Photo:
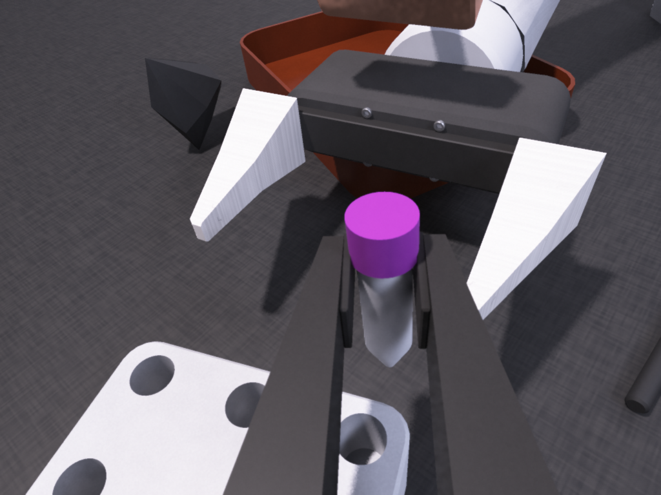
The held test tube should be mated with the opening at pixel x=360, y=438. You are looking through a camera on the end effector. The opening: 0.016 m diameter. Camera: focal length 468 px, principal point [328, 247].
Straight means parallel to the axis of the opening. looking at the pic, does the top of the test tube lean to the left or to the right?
left
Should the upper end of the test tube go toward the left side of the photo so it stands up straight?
No
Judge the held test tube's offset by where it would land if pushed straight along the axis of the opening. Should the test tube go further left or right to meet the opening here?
left
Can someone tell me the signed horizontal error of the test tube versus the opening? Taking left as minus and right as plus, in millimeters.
+10.2 mm
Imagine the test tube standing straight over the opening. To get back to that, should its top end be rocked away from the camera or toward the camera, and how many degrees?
Toward the camera, 2 degrees.
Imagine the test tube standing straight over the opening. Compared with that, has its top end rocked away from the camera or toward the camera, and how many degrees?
Away from the camera, 2 degrees.
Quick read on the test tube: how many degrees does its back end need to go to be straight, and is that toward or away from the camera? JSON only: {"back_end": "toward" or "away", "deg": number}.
{"back_end": "toward", "deg": 2}
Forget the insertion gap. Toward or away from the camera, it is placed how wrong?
Too far away from the camera
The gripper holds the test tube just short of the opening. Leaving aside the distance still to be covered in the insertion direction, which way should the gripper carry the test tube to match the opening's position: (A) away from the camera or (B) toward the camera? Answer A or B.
B
